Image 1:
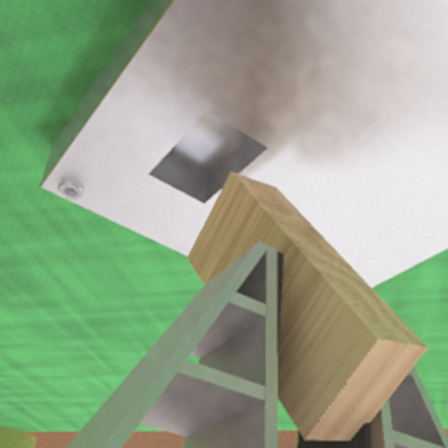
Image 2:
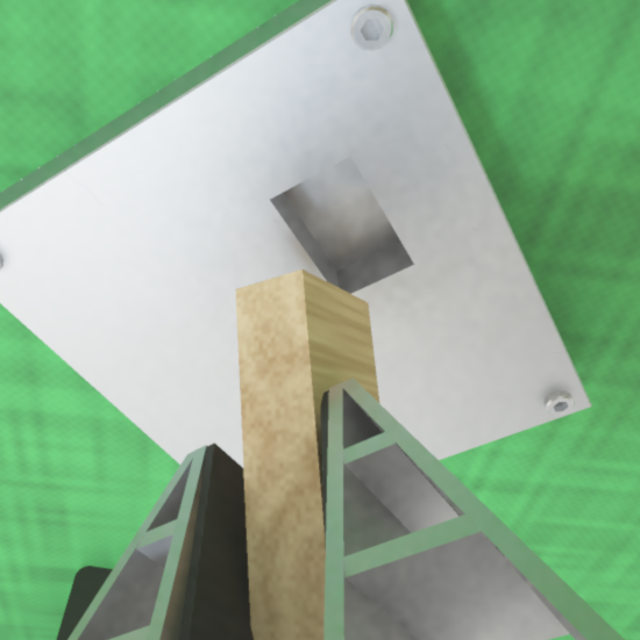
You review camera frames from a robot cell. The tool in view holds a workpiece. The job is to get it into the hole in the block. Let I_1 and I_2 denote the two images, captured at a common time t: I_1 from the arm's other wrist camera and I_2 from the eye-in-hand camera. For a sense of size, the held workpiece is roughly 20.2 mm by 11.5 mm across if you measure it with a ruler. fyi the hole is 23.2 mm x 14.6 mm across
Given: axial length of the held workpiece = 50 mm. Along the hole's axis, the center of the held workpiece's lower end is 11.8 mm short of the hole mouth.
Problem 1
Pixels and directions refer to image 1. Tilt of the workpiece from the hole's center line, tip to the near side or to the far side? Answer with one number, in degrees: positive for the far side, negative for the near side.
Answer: 22
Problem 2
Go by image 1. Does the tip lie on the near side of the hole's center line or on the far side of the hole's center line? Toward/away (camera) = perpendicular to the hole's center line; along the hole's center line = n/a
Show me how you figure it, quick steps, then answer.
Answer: Image 1: tip at x=231, y=222, hole at x=205, y=161
Image 2: tip at x=305, y=296, hole at x=344, y=233
Let g be the gap along the axis, d the offset away from image 1's camera, and s the offset to the right in image 1
s ≈ 6.8 mm
In image 1 it looks 11.0 mm out along the axis: 0.74 g + 0.68 d - 0.02 s = 11.0
In image 2 it looks 8.9 mm out along the axis: 0.53 g - 0.52 d + 0.68 s = 8.9
Solving: g = 11.7 mm, d = 3.7 mm
=> far side
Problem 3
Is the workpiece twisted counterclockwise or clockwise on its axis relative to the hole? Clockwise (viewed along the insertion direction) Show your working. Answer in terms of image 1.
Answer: Across its tip, its midline runs from x=209, y=262 to x=254, y=179
Matched to the hole, that would run from x=207, y=262 to x=256, y=180
So it's rolled about 3° counterclockwise
=> counterclockwise
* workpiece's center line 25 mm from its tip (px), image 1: x=287, y=294
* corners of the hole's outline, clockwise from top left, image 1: x=207, y=110, x=268, y=148, x=204, y=204, x=147, y=174
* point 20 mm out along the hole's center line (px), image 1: x=194, y=239
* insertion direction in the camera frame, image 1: [0.07, -0.88, 0.47]
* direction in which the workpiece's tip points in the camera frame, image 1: [-0.43, -0.63, 0.65]
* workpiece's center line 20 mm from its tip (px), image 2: x=316, y=427
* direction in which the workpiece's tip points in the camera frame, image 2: [-0.07, -0.95, 0.32]
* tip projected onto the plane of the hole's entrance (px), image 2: x=304, y=253
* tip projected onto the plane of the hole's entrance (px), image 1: x=236, y=178
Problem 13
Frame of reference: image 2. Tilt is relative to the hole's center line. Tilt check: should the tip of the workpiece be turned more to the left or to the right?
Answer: right
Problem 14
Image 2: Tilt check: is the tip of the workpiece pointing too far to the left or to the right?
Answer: left
